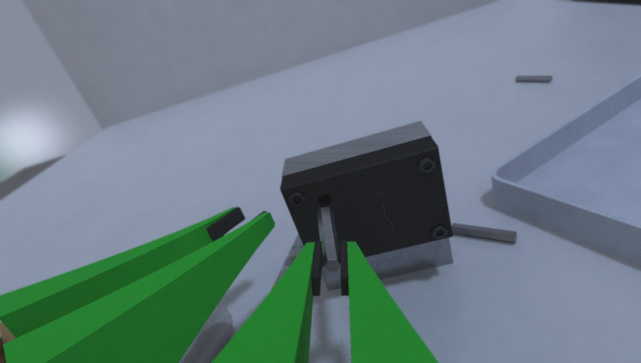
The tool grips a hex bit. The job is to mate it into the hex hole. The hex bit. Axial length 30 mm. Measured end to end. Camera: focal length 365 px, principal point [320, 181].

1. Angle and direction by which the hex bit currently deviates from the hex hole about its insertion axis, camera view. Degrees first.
14° clockwise
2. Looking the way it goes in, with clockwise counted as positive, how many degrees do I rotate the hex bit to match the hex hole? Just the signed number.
-14
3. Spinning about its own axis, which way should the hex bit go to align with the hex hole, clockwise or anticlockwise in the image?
It should go anticlockwise.
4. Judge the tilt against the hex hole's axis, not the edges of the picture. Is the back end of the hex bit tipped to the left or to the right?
right
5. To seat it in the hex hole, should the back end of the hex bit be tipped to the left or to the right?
left
